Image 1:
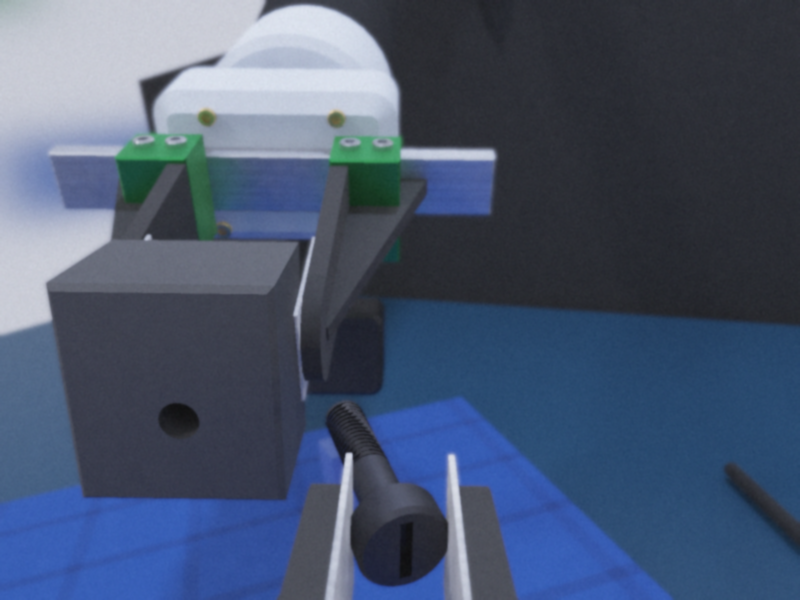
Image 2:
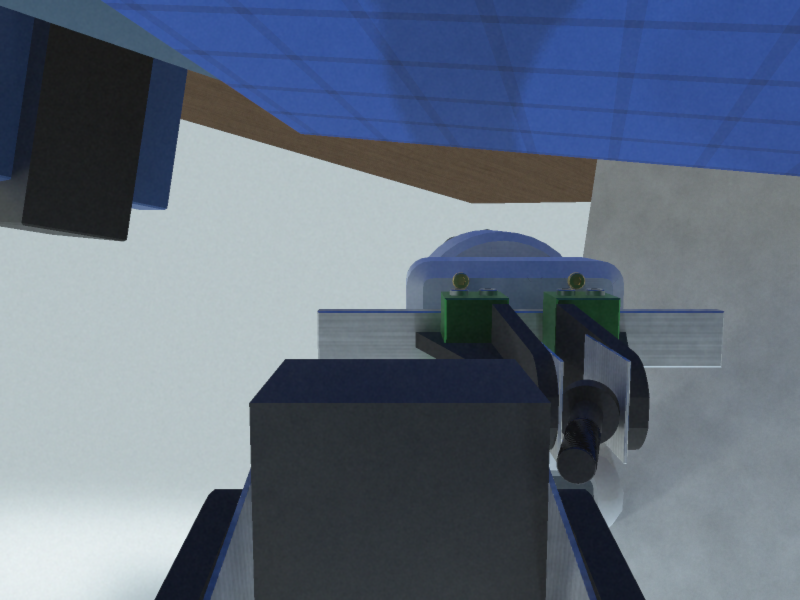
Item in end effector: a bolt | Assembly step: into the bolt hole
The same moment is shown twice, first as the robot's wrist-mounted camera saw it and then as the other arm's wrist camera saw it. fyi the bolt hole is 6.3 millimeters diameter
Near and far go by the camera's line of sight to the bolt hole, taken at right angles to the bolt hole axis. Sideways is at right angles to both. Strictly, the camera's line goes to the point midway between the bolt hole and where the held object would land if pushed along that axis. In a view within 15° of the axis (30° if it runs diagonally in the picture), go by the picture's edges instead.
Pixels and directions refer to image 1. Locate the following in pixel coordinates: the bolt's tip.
(343,416)

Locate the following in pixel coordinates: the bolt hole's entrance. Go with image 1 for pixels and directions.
(178,421)

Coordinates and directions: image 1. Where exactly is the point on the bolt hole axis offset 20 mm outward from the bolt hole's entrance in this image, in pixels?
(129,501)

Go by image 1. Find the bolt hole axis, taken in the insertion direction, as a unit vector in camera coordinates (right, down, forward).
[0.01, -0.34, 0.94]

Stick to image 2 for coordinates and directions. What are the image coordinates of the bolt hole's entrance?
(406,457)

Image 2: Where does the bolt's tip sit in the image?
(576,466)

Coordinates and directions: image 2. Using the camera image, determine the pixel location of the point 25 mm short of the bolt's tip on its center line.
(586,415)

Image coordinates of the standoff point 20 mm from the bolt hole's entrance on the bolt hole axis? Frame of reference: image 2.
(405,418)

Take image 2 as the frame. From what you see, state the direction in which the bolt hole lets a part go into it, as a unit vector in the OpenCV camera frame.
[0.00, 0.12, -0.99]

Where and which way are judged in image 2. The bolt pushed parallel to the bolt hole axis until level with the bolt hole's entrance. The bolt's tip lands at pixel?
(577,468)

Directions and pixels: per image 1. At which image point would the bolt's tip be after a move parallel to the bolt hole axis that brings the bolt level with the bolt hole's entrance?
(344,413)

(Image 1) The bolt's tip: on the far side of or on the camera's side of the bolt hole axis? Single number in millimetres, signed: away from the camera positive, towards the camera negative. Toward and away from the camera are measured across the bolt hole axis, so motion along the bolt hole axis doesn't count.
-11

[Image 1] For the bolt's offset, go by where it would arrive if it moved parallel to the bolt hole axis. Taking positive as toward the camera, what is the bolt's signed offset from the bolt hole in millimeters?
+11 mm

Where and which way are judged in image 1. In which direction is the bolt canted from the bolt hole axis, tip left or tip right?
left

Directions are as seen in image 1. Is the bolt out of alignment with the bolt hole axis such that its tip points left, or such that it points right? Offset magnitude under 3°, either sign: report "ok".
left

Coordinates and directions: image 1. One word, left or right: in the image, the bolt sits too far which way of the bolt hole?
right

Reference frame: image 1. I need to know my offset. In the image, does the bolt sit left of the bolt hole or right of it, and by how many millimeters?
Right of it, 23 mm
